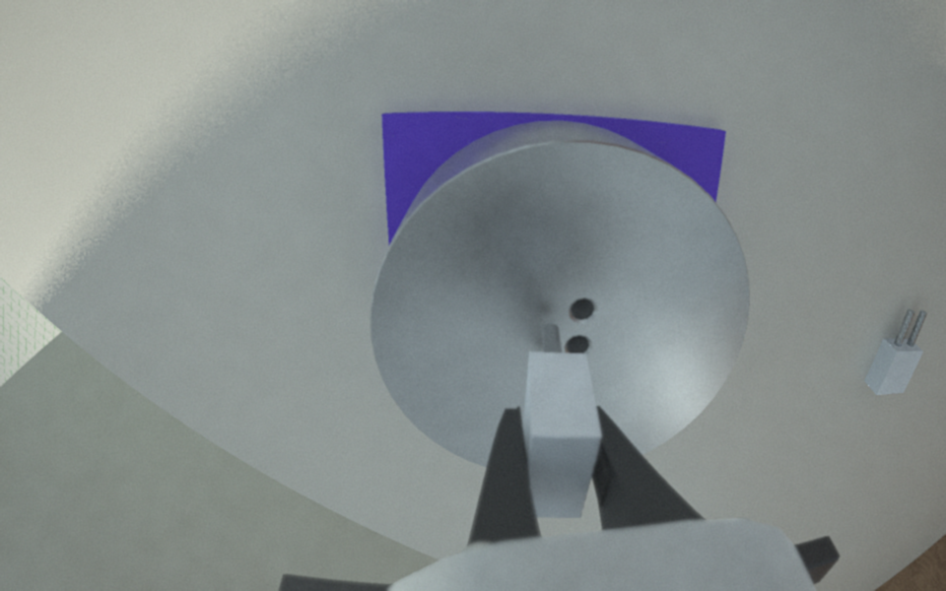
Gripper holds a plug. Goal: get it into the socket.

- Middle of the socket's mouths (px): (580, 329)
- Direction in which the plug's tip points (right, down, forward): [0.09, -0.46, 0.88]
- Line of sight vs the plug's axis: 33.6 degrees
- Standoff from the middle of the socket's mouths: 6 mm
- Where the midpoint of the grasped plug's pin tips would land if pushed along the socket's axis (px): (546, 337)
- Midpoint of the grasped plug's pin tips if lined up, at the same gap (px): (584, 340)

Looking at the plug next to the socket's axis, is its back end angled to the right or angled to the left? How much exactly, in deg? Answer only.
Left, 2.8 degrees

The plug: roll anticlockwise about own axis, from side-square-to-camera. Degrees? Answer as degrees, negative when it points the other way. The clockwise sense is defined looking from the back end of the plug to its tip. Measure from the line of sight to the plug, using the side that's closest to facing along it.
-9.2
